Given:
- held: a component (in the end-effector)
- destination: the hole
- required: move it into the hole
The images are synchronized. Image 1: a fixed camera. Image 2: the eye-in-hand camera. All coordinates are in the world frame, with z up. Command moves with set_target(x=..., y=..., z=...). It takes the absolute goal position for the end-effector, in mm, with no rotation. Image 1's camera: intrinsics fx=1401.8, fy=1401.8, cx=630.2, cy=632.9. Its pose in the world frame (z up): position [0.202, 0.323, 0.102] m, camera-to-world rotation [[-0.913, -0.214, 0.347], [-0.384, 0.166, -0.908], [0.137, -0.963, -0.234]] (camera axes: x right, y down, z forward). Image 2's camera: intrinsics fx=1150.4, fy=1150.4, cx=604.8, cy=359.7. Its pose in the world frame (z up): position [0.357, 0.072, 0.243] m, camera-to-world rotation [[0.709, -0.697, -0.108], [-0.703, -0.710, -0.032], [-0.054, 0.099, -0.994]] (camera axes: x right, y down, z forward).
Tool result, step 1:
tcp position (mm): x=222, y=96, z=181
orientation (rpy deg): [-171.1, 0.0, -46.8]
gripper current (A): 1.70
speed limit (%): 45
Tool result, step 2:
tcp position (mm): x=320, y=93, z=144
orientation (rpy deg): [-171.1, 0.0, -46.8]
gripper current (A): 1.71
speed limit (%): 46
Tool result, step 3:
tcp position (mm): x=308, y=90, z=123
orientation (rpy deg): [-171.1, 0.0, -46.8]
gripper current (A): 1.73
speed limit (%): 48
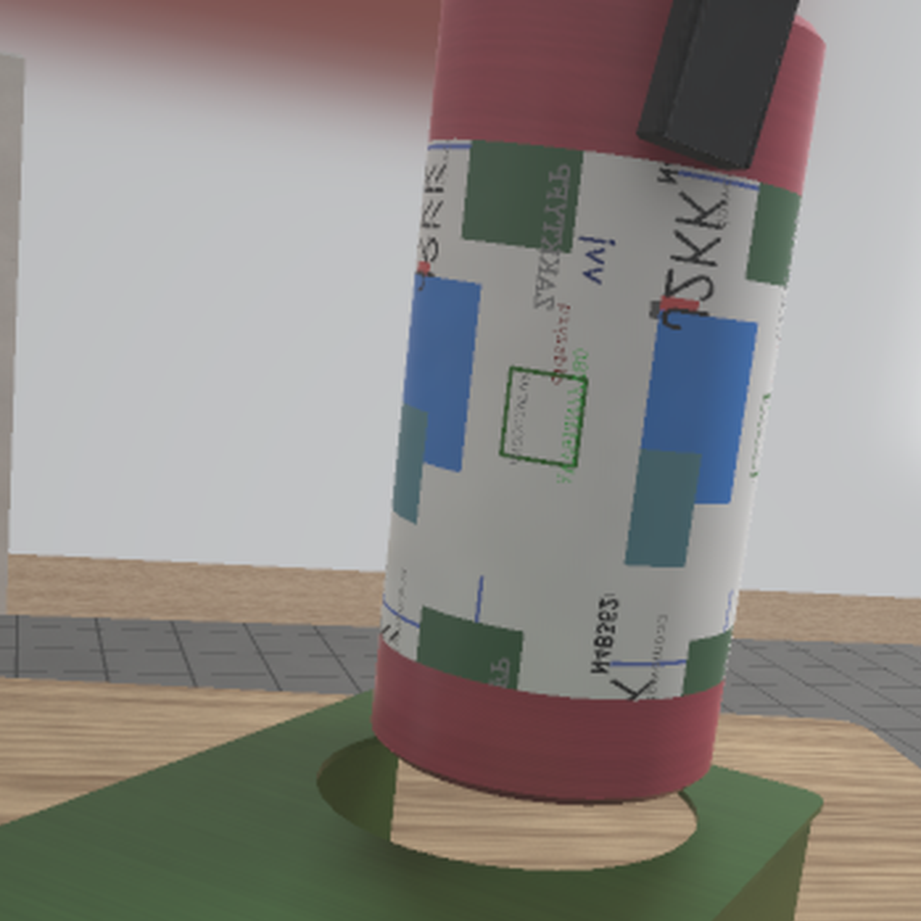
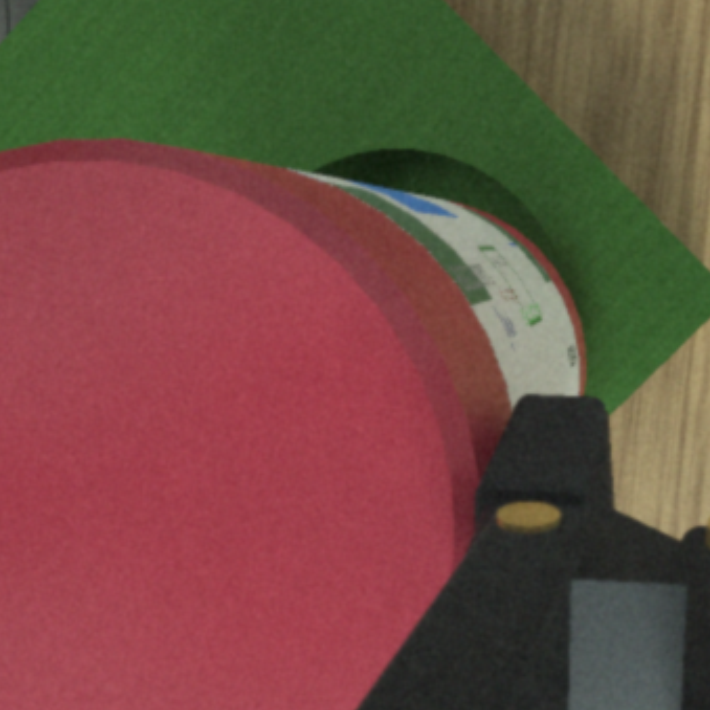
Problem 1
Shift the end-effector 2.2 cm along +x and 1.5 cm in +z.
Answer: set_target(x=330, y=90, z=138)
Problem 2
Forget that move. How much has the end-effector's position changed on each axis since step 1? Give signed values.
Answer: x=86, y=-6, z=-58
